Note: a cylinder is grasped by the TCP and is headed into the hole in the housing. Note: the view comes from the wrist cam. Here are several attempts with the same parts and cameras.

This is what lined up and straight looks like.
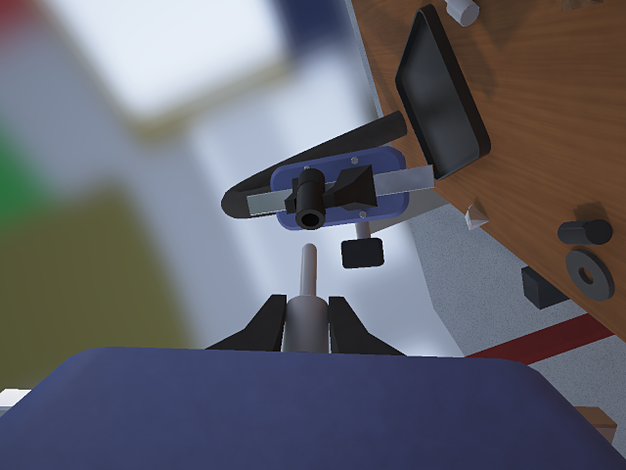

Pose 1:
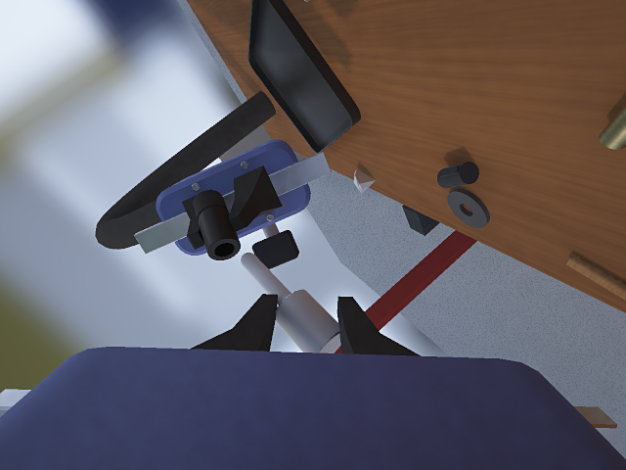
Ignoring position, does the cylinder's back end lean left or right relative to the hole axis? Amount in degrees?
right, 18 degrees

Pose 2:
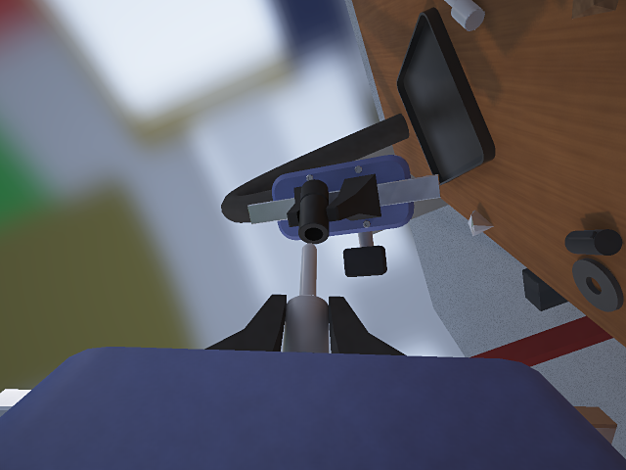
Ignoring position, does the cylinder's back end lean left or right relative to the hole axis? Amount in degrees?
0 degrees

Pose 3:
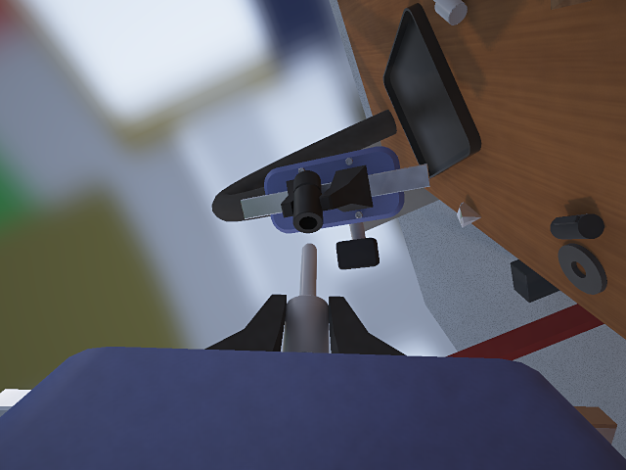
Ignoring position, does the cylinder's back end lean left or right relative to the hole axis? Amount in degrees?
left, 2 degrees

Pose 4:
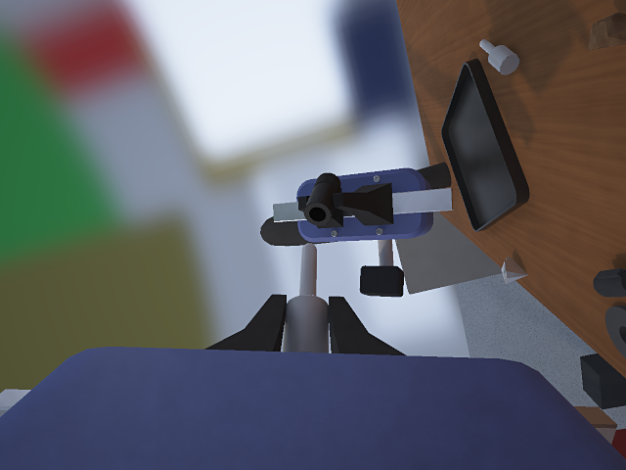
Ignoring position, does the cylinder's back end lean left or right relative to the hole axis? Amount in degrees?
right, 13 degrees

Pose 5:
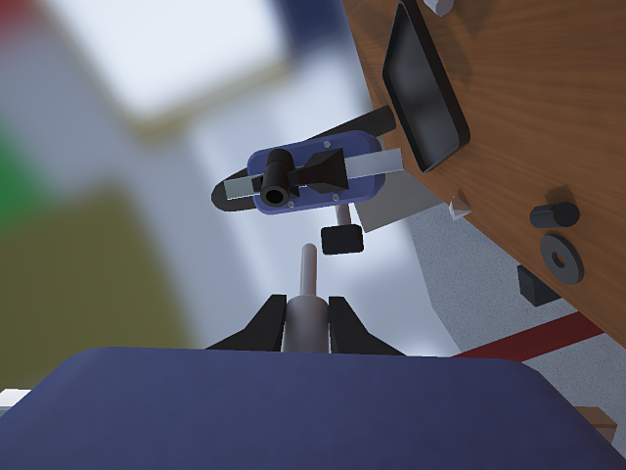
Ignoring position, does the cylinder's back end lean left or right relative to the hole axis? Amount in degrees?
0 degrees

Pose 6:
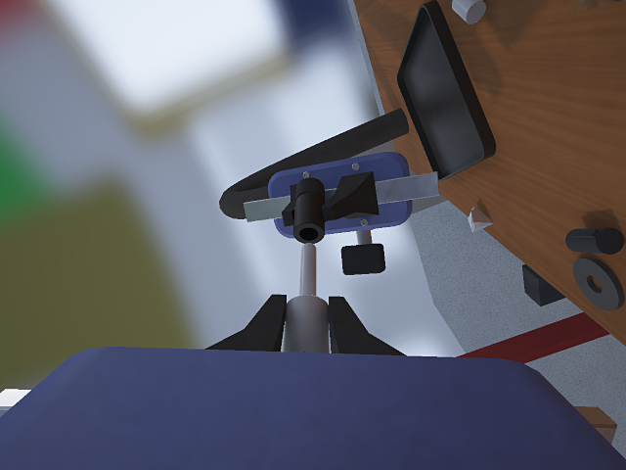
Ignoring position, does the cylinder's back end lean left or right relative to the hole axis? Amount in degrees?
0 degrees

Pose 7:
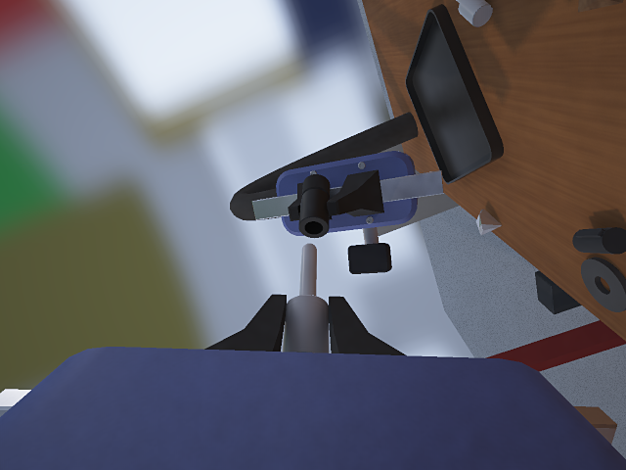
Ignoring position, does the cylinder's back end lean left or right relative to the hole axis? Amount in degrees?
right, 2 degrees
